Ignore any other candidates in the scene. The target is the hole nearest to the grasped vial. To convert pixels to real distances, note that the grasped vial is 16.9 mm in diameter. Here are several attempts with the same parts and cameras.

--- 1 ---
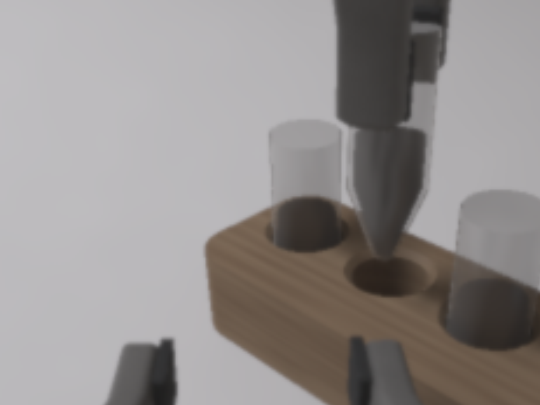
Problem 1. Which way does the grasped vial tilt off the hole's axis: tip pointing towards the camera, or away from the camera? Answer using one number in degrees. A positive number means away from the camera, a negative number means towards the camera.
-9
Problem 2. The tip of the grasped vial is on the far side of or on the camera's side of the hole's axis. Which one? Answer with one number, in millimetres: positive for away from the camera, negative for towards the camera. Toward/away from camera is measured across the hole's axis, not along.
-7.7
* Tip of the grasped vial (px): (383, 256)

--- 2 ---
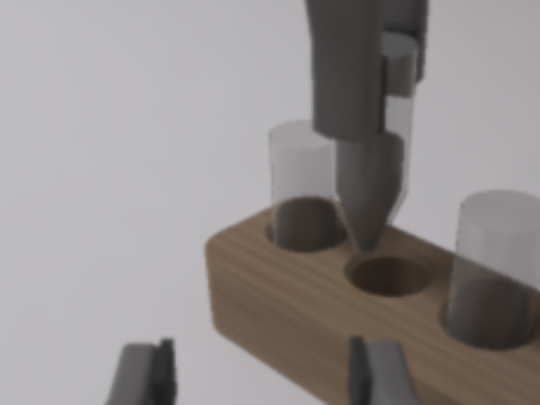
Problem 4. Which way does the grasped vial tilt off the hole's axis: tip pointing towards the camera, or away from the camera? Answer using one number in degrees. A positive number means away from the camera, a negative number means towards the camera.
0
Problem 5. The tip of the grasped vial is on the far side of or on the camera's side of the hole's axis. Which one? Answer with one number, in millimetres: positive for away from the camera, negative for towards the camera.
1.9
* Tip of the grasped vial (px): (366, 250)
